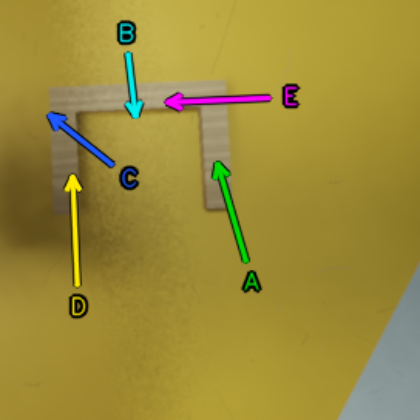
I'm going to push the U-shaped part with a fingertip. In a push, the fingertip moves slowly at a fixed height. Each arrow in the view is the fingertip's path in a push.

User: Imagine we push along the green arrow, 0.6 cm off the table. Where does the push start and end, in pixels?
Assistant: From (246, 260) to (217, 164)

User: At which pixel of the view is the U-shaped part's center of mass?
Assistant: (138, 131)

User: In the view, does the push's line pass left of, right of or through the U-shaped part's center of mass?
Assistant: Right of it

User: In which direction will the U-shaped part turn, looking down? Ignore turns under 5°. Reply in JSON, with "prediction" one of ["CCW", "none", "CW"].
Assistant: {"prediction": "CCW"}
